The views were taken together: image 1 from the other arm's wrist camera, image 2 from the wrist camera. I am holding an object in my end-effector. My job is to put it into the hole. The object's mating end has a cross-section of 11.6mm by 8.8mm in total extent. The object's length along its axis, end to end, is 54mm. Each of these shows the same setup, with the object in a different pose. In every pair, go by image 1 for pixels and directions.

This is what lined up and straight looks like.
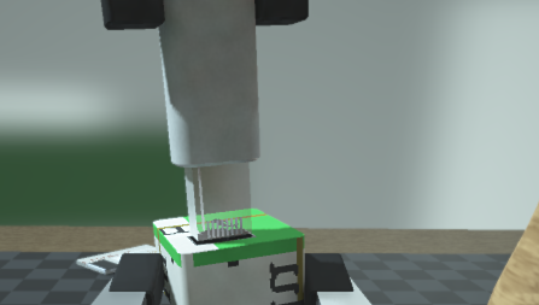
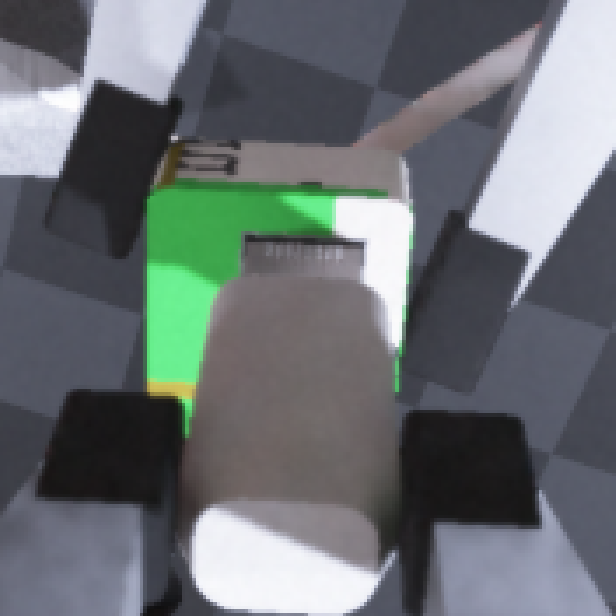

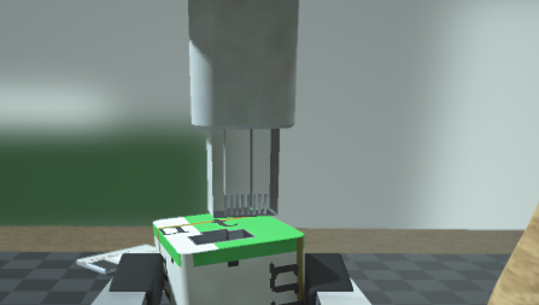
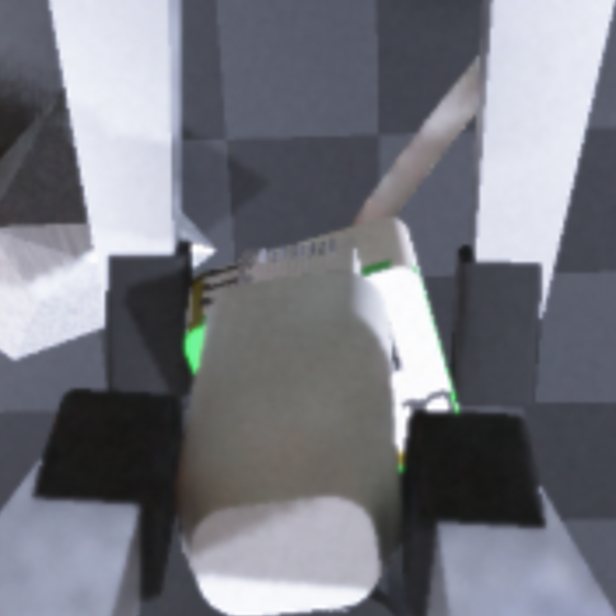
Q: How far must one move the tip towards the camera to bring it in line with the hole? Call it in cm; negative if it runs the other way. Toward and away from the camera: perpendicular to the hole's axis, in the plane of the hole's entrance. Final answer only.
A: -1.3
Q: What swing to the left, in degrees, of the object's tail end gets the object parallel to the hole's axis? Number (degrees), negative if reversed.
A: 3
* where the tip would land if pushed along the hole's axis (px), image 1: (244, 253)

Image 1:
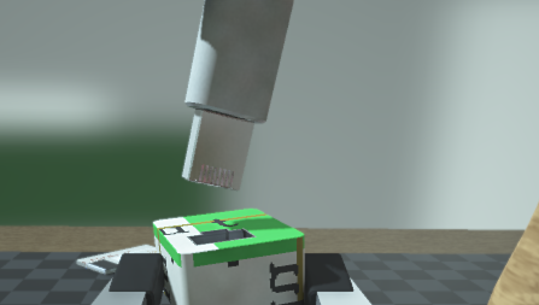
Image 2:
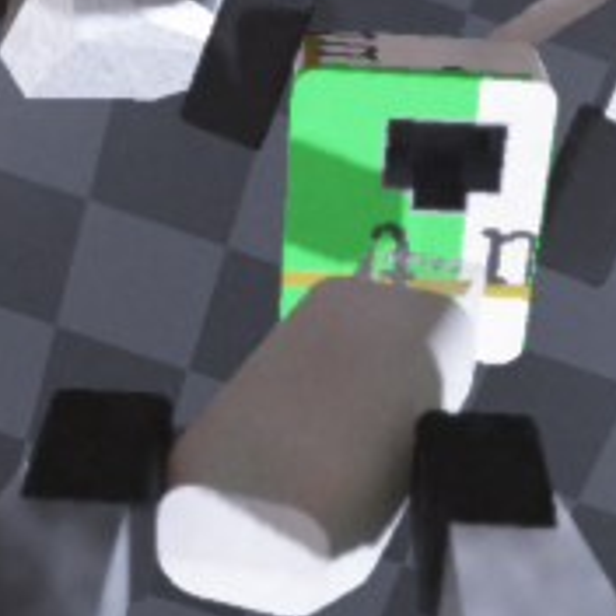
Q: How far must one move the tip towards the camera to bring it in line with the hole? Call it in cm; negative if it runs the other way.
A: 1.0
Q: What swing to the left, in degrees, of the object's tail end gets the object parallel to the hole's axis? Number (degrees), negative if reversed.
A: 16
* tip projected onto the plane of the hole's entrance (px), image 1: (213, 225)

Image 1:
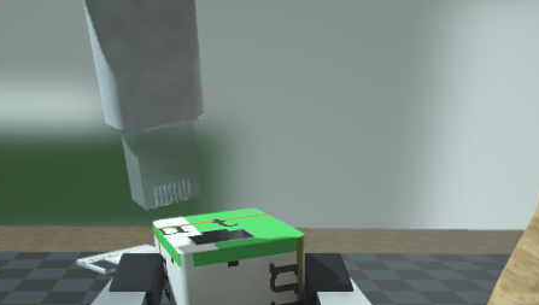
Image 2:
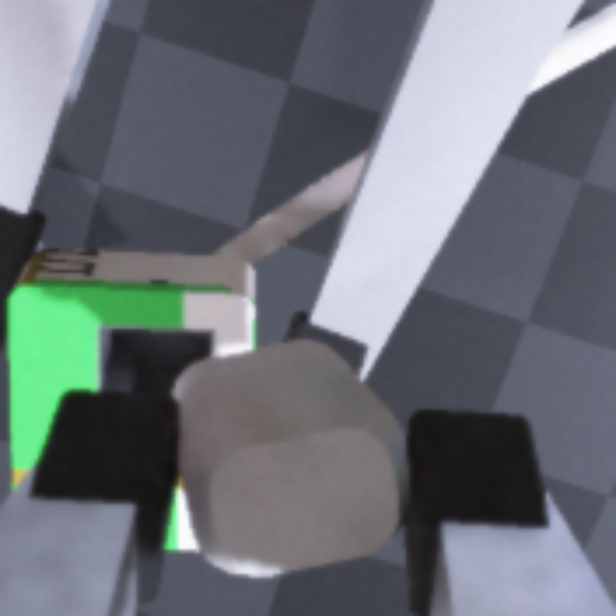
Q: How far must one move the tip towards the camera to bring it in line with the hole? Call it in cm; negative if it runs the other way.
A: -0.3
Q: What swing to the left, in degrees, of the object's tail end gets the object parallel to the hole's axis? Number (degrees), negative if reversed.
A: -1
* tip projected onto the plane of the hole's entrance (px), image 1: (171, 244)

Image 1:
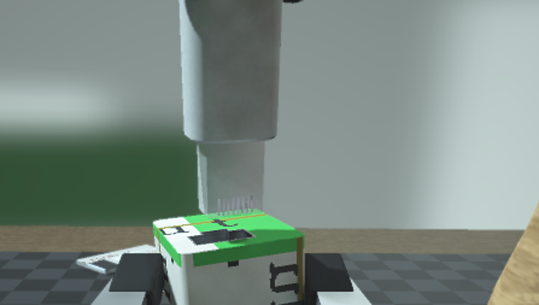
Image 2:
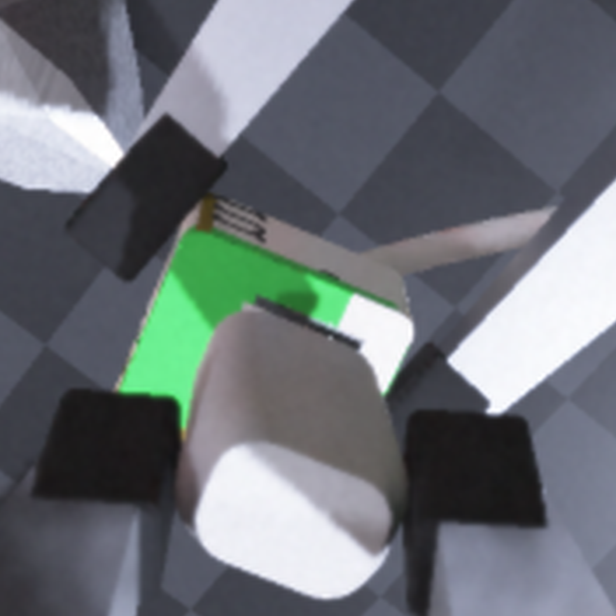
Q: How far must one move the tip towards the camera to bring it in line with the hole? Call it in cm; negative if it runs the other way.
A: 0.0
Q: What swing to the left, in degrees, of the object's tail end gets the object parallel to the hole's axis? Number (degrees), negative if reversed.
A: 3
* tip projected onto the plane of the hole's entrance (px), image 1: (231, 236)

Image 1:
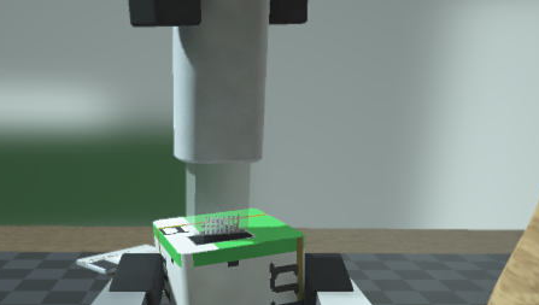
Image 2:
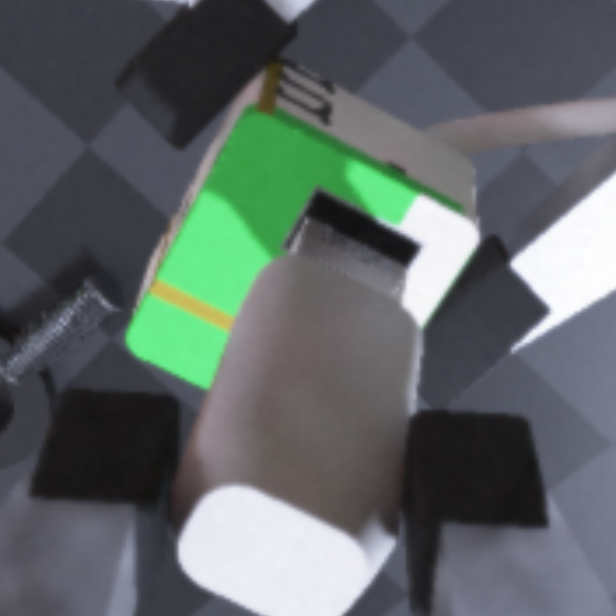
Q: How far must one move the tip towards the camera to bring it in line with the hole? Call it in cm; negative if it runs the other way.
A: 0.2
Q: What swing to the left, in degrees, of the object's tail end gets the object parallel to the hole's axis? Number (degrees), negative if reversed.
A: 5
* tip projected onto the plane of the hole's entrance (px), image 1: (217, 234)
